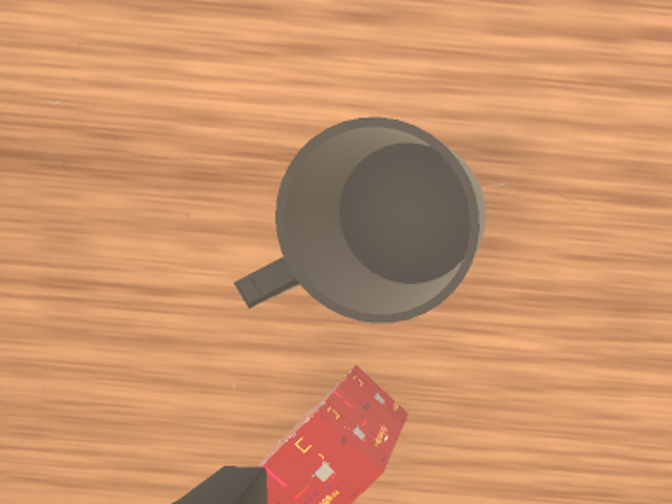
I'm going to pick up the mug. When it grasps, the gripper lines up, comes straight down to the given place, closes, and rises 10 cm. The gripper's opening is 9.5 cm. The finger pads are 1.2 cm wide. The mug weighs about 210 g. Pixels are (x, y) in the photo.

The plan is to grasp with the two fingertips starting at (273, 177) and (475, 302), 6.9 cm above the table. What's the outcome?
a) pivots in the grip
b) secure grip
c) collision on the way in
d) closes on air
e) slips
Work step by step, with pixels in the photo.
Way in: clear.
The fingers overlap it by 2.2 cm from their tips.
Width at the pads: 7.4 cm
Once gripped, the pads press on it about 10° from head-on.
Weight: about 210 g
Center of mass: (386, 223), 0.6 cm horizontally from the middle of where it's gripped
The pads can hold that.
Answer: b
